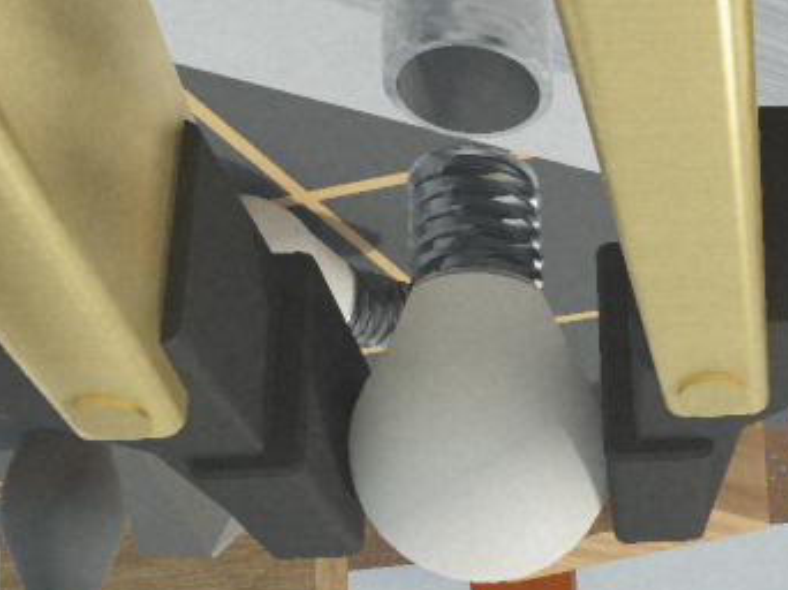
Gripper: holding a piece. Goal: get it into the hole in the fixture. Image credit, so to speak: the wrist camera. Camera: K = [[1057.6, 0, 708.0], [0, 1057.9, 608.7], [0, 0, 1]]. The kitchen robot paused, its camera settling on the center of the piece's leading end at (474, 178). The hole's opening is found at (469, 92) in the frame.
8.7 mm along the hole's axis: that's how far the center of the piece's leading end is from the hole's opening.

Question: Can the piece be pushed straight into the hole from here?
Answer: Yes. It's lined up and straight, so push it straight in.
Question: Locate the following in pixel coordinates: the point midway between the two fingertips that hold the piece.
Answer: (490, 452)
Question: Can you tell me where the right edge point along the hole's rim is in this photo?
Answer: (540, 97)
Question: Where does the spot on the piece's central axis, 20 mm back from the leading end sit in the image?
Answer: (481, 389)
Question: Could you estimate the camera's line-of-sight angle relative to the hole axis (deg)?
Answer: 56
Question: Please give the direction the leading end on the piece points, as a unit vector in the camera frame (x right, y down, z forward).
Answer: [-0.06, -0.99, 0.14]
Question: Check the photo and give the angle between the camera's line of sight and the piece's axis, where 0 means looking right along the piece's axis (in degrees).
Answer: 60
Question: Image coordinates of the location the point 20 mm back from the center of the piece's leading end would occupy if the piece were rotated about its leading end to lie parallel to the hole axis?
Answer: (480, 389)
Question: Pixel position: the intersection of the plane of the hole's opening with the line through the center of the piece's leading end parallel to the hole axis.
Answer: (471, 90)
